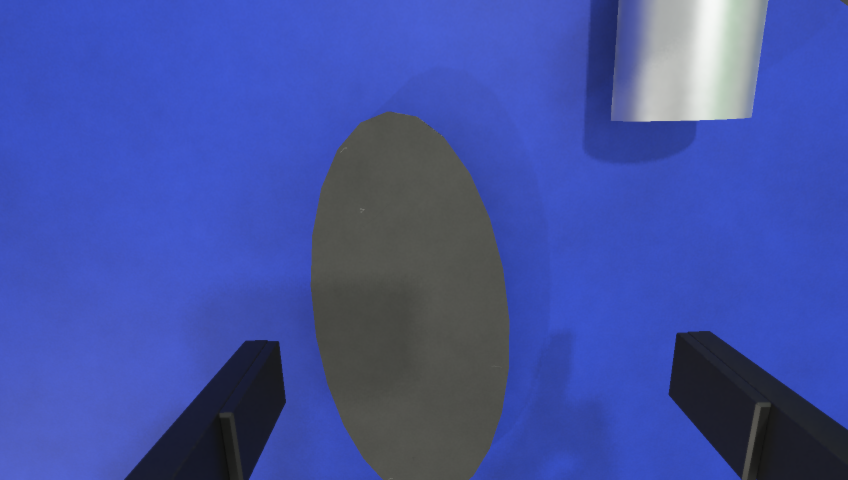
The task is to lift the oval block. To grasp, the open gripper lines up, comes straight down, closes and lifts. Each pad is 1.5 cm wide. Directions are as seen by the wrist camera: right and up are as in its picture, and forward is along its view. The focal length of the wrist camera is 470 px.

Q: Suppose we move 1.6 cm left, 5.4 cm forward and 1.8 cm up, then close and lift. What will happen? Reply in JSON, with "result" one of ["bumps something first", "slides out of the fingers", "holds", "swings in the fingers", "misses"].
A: {"result": "holds"}

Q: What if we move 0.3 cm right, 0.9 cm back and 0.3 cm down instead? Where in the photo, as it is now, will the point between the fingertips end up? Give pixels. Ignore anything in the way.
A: (495, 396)

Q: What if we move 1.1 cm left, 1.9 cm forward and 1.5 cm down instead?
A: (424, 404)
